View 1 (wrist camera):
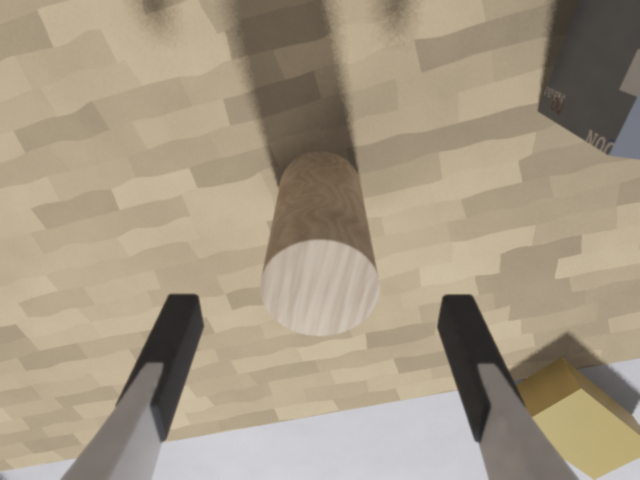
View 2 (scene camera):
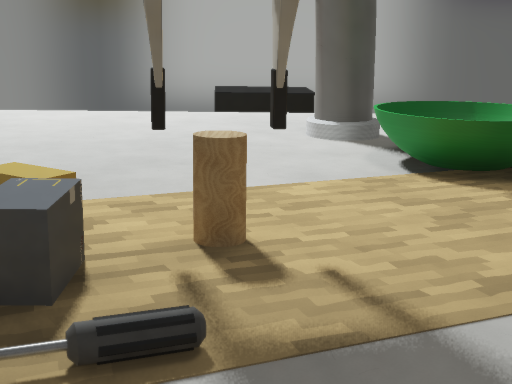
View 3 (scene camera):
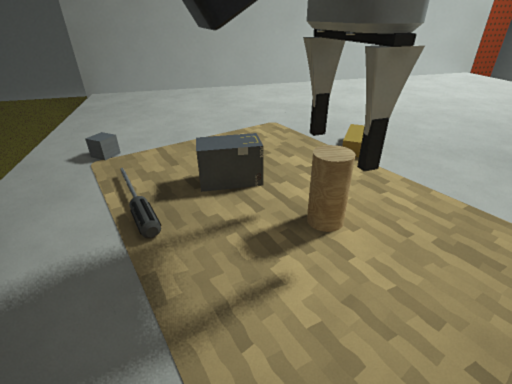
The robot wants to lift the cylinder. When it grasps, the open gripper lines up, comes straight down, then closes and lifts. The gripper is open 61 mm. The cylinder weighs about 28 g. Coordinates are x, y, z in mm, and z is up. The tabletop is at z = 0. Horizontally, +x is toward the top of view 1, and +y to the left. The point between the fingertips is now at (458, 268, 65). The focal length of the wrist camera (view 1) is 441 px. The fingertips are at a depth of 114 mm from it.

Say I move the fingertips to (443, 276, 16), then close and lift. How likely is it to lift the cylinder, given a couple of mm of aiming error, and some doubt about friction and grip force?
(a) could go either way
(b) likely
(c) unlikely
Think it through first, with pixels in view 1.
Open fingertips: (216, 254) and (381, 254)
Their height above the table: 16 mm
Way in: clear.
The fingers overlap it by 46 mm from their tips.
They meet a corner or a slope.
That's too steep for friction to hold.
Answer: c
